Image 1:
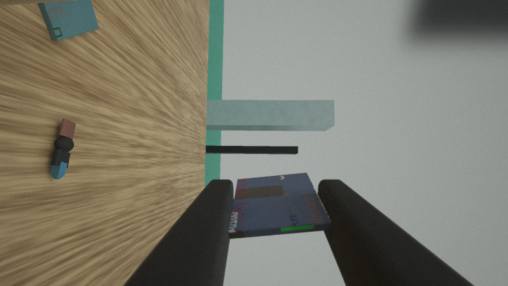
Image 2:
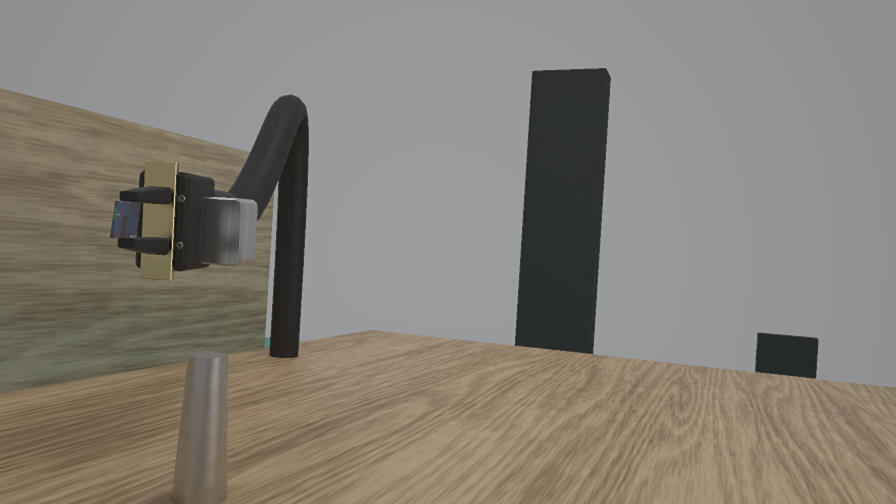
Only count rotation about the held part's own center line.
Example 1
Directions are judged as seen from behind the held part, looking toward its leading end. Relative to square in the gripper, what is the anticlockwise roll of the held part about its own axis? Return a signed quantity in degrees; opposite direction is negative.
5.9
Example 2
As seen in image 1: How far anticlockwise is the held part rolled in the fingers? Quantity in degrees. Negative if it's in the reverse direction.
5.9
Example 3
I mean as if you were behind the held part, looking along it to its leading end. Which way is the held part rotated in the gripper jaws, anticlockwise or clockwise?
anticlockwise
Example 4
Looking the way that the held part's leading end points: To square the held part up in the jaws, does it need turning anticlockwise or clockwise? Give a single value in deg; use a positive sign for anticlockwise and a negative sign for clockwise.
-5.9
